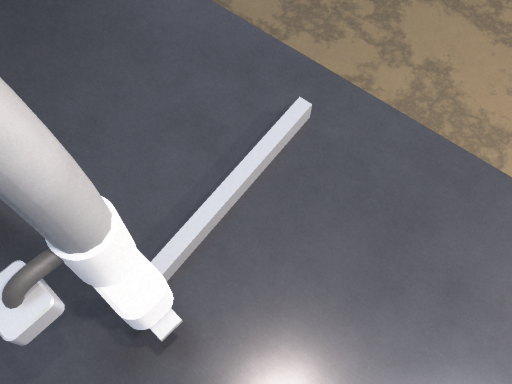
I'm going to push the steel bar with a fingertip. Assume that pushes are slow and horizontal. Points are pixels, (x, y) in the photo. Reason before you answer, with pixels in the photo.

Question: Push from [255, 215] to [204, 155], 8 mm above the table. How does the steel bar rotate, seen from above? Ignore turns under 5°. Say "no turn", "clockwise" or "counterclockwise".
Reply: Center of mass: [236, 184]
Looking along the push, its line passes 5 mm left of the center of mass.
Pushing on the left turns it clockwise.
Answer: clockwise
